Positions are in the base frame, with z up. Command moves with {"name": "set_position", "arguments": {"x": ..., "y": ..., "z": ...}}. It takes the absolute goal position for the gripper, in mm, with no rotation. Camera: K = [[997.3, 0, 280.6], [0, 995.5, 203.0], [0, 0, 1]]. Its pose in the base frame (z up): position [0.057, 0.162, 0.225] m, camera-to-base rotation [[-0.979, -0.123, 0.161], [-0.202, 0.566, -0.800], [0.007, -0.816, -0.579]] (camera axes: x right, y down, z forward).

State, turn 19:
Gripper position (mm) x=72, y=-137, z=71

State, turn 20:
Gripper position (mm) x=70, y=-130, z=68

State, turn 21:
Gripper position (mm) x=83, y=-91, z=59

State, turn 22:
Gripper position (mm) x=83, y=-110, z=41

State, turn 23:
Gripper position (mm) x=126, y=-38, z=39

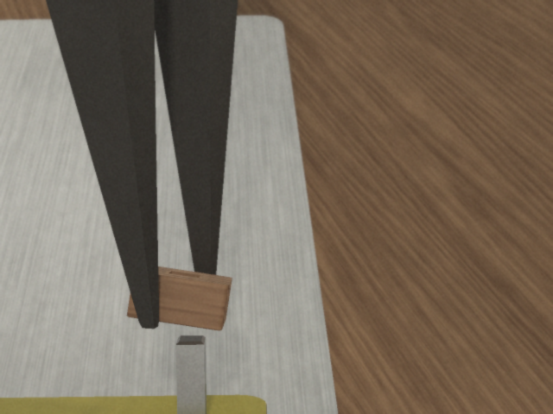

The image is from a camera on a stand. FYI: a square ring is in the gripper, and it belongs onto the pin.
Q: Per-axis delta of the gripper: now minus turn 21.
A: x=43, y=53, z=-20
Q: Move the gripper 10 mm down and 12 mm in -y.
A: {"name": "set_position", "arguments": {"x": 126, "y": -50, "z": 29}}
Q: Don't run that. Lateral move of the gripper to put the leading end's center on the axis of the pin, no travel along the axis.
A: {"name": "set_position", "arguments": {"x": 123, "y": -39, "z": 39}}
